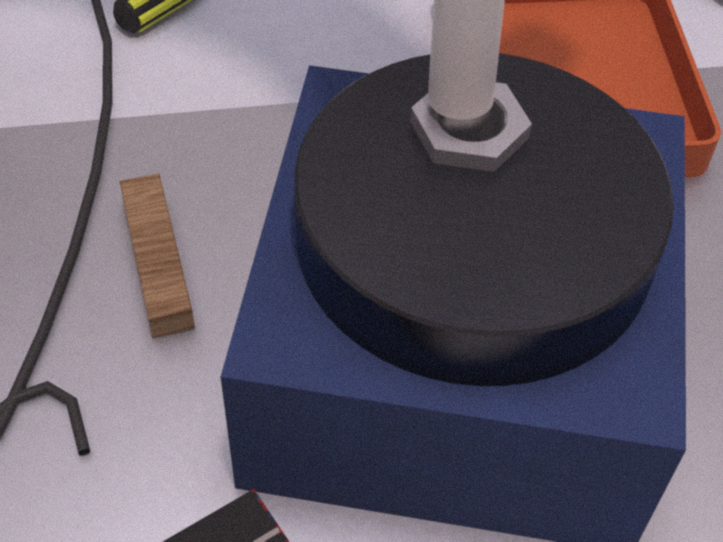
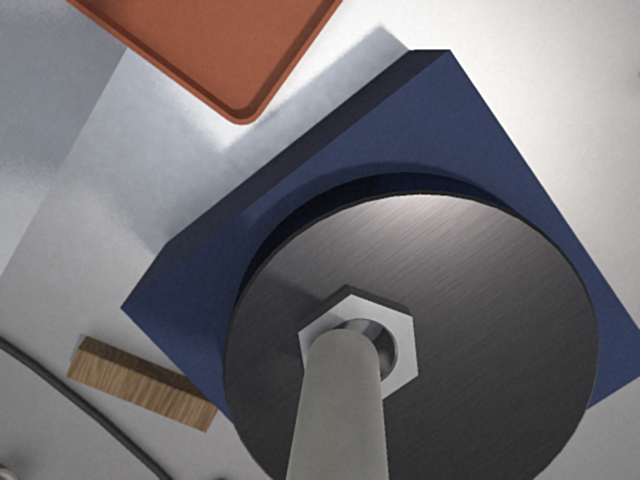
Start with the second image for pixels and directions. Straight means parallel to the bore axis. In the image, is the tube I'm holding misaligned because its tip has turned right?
Yes

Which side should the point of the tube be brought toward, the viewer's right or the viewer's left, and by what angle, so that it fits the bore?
The viewer's left, 4.3°

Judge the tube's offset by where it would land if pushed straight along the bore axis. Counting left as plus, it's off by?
5.4 mm

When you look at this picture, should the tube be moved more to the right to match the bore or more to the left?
right

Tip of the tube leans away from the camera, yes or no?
Yes

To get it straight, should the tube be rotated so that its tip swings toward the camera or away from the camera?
Toward the camera

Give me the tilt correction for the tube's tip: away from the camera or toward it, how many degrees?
Toward the camera, 3.2°
